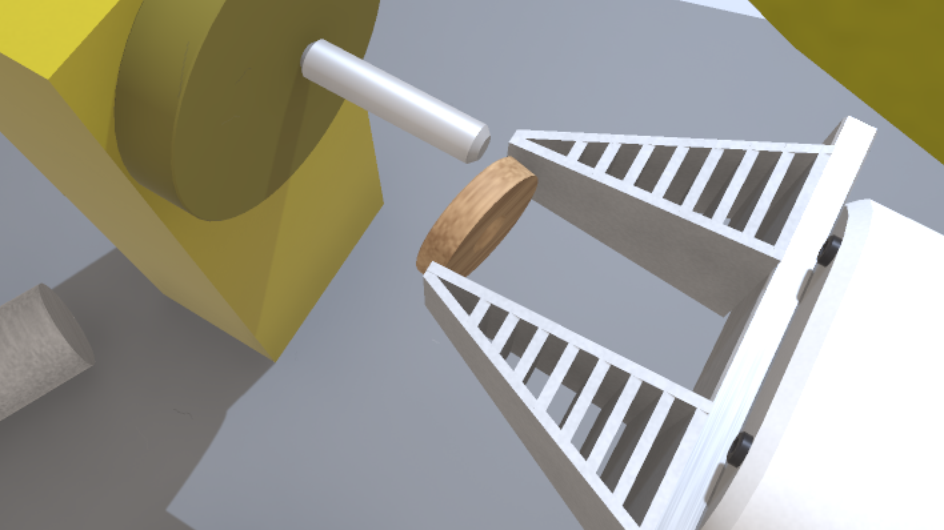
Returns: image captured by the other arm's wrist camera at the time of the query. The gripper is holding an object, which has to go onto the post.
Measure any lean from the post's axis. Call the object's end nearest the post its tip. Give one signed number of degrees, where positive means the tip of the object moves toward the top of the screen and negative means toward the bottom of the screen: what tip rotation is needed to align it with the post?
-11.2
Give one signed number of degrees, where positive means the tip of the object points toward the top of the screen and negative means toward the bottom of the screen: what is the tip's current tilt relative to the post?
11.2
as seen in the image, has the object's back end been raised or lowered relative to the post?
it's been lowered.
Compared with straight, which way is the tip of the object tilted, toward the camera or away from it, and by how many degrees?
Away from the camera, 4.1°
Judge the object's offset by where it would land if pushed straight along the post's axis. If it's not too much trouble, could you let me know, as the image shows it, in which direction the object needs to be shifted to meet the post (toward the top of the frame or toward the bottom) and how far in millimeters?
Toward the top of the frame, 11.7 mm
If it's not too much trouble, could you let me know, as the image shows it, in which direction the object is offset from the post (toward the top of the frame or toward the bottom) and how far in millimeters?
Toward the bottom of the frame, 11.7 mm
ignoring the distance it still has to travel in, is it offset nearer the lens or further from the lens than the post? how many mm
nearer the lens, 6.0 mm
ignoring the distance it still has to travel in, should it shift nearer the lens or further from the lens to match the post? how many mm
further from the lens, 6.0 mm
